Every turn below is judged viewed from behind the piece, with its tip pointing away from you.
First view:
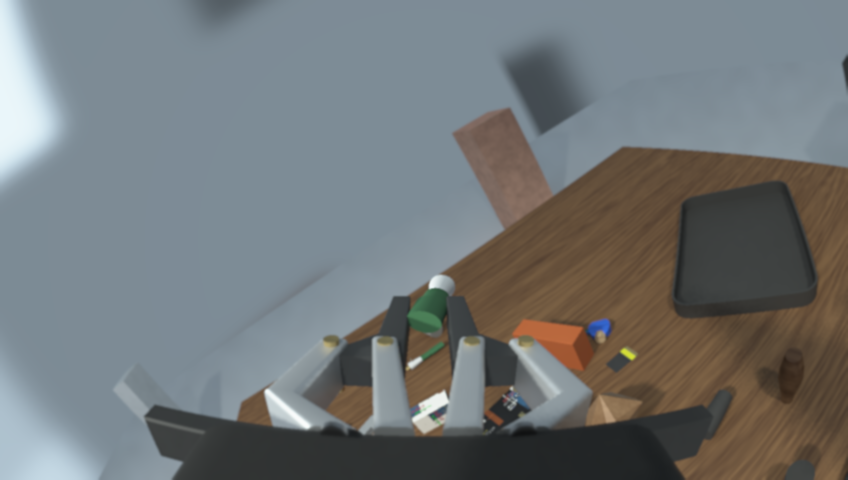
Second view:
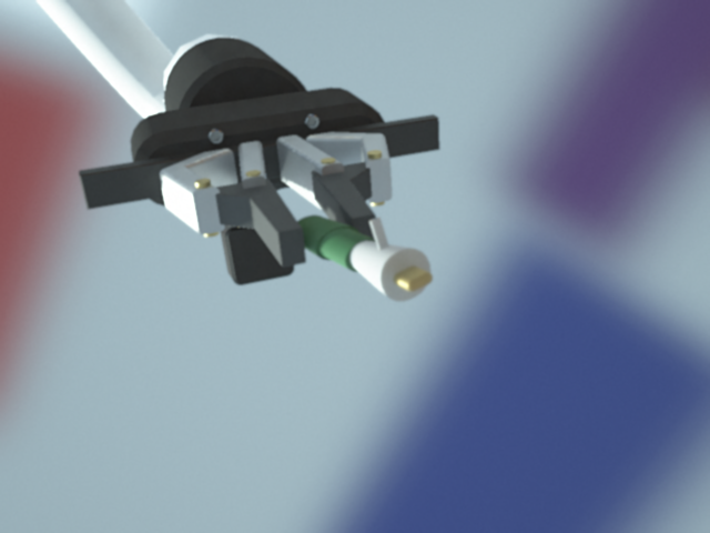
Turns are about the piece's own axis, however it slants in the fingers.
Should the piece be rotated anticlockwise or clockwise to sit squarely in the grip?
Anticlockwise
